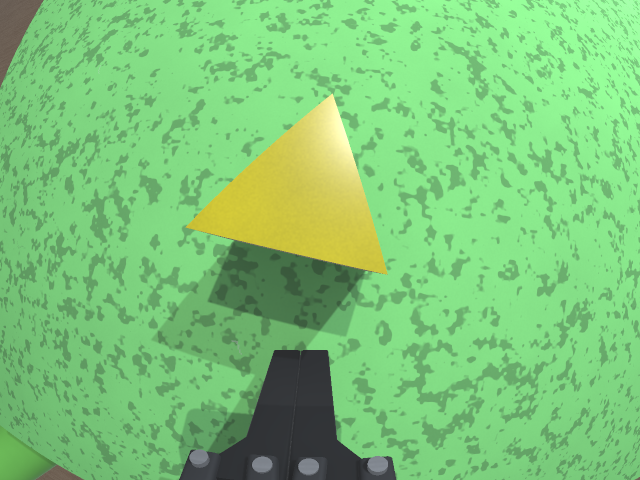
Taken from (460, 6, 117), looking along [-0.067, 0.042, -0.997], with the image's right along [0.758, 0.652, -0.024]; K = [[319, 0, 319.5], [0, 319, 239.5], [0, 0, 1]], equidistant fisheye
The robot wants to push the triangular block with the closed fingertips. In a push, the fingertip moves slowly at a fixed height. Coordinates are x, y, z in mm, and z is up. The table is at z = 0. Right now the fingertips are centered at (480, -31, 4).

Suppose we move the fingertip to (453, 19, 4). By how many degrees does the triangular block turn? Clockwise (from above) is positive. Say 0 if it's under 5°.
-23
